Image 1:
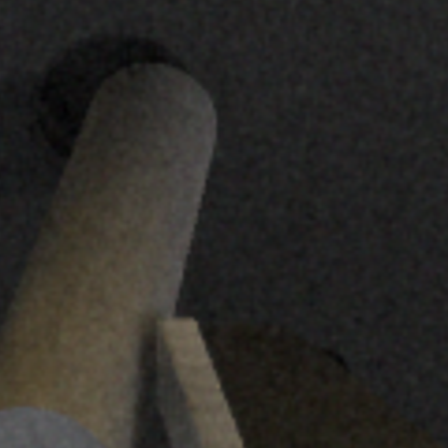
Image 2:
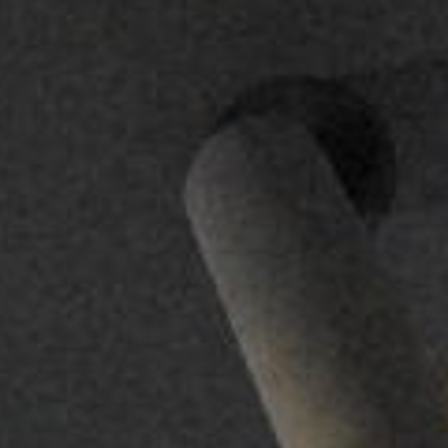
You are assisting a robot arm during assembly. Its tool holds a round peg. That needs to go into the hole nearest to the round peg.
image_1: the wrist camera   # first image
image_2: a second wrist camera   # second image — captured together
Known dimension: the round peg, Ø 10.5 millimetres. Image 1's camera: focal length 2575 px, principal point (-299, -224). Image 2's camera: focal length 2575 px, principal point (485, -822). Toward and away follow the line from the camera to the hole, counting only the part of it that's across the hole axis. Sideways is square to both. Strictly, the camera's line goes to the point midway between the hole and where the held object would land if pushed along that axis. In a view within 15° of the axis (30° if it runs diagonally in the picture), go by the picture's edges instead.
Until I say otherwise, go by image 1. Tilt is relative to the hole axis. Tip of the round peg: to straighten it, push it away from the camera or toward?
Toward

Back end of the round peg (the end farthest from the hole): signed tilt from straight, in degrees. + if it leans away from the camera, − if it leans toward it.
-10°

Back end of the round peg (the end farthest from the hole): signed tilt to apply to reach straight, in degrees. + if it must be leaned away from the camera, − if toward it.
10°

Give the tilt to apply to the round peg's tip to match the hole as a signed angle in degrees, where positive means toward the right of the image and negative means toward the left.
-13°

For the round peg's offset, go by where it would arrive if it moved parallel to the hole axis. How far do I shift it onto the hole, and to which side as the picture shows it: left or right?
3 mm to the left

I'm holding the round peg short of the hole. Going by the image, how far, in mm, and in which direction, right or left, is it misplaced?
3 mm, right
